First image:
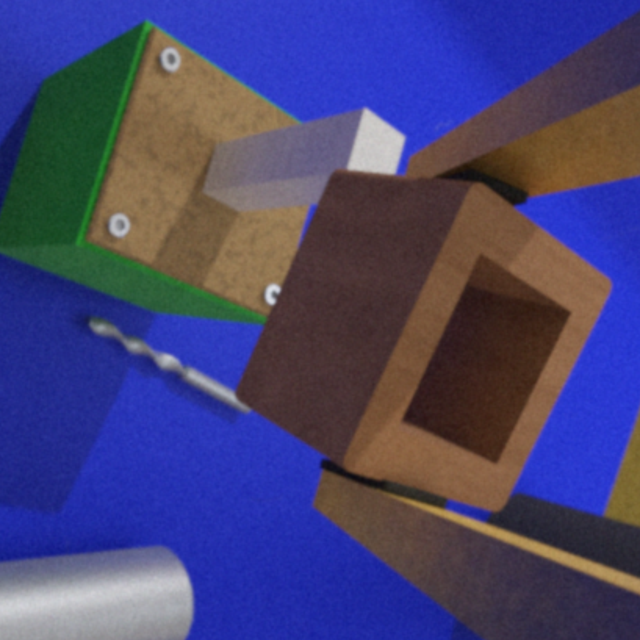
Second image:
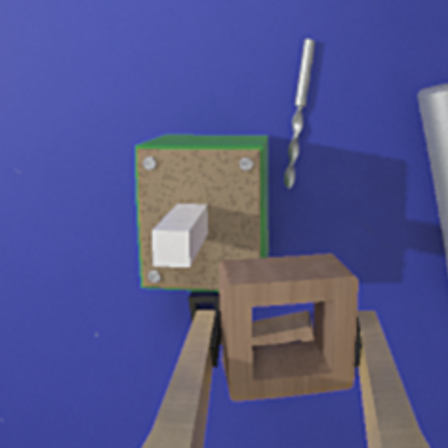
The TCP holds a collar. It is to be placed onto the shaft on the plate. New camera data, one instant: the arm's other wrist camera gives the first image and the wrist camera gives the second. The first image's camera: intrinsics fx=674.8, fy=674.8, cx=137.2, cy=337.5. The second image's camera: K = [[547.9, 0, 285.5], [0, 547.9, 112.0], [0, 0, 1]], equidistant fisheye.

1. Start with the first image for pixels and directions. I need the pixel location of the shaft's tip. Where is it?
x=376, y=153

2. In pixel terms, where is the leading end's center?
x=360, y=321

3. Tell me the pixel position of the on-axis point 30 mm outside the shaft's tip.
x=543, y=125

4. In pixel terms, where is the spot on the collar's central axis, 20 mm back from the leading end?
x=479, y=364

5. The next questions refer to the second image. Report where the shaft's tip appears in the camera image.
x=170, y=249

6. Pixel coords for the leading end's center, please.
x=278, y=311

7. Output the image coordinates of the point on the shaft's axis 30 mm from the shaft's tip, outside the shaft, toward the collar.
x=148, y=278

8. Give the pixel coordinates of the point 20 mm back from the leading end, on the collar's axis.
x=292, y=339

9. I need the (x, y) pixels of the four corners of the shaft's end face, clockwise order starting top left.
x=152, y=230, x=188, y=231, x=189, y=267, x=153, y=265

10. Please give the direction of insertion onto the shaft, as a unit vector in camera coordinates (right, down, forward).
[0.00, -0.04, 1.00]

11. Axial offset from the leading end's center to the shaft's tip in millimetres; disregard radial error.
18.6 mm

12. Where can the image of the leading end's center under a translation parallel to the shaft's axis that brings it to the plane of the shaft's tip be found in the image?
x=278, y=289

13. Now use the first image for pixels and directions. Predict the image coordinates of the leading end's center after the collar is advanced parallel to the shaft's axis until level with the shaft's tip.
x=274, y=313

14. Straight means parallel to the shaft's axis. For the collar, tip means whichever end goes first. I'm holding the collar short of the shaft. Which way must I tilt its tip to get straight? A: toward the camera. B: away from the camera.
A

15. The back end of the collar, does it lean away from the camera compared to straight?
No

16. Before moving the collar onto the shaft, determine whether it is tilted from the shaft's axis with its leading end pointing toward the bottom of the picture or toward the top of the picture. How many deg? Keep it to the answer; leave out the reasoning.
Up, 11°

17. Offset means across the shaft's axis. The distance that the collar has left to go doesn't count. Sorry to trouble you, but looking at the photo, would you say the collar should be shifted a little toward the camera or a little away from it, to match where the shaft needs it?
away

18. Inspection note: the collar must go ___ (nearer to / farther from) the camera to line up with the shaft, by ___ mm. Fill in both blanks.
Farther from, 26.3 mm
